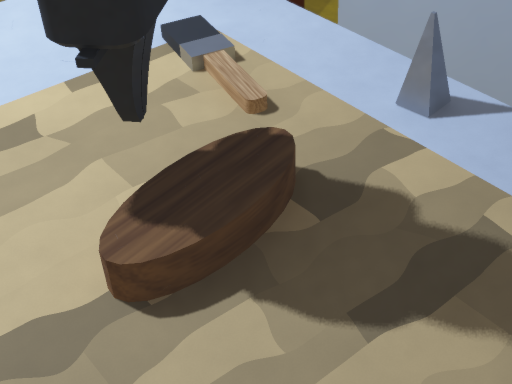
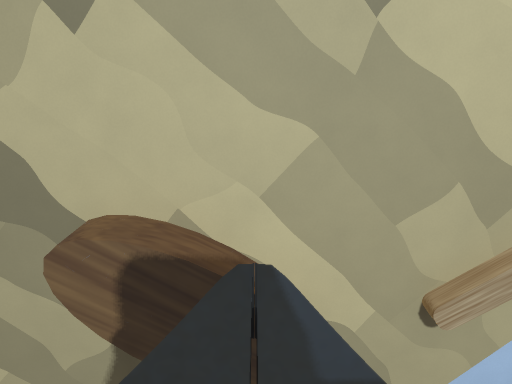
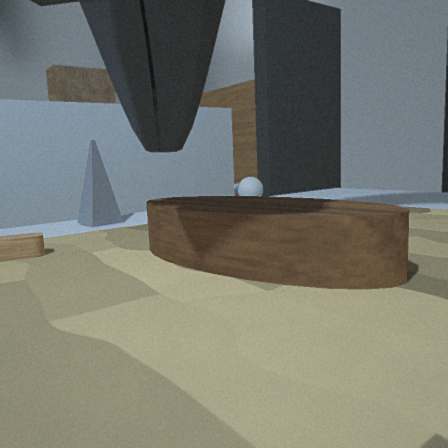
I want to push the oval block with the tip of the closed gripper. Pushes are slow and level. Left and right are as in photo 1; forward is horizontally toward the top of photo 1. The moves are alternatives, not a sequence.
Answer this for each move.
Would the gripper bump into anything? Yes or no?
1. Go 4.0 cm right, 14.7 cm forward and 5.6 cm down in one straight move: Yes
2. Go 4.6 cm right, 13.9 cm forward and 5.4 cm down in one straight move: Yes
